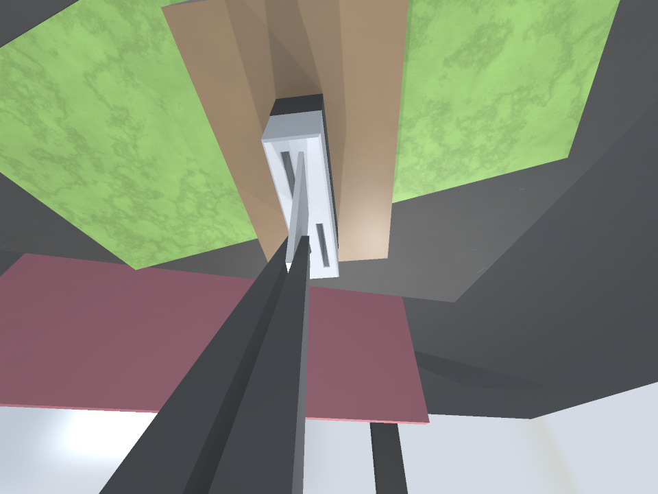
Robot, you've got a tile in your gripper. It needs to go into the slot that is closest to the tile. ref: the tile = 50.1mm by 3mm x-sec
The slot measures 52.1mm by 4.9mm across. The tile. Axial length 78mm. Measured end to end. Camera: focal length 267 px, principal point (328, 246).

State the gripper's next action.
Tilt the tile's back end 5.4° closer to the camera, pivoting on its tip. Twist it 6.1° counterclockwise, as seen from its back end. Move the tile 7.0 mm left and 7.1 mm farther from the camera. Then push it straight in.
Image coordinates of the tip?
(304, 185)
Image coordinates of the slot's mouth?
(293, 188)
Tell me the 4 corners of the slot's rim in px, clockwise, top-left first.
(280, 152), (288, 151), (303, 217), (297, 217)
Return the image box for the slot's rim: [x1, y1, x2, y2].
[280, 151, 303, 217]
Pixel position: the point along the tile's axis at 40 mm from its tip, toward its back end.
(300, 232)
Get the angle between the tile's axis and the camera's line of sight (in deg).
39.4°
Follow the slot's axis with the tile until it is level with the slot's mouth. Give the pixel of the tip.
(304, 181)
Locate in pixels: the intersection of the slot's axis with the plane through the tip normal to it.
(292, 193)
